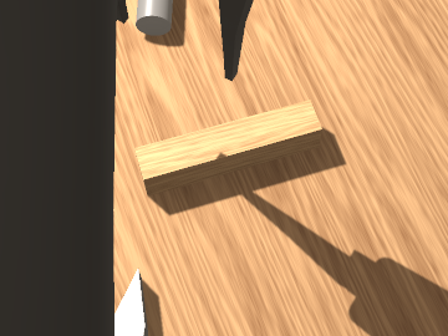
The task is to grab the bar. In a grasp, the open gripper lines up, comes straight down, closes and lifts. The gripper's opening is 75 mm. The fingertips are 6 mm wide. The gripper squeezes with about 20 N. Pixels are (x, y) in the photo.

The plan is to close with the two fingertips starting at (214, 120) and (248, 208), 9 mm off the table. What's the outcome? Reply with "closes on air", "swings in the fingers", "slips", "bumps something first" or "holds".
holds
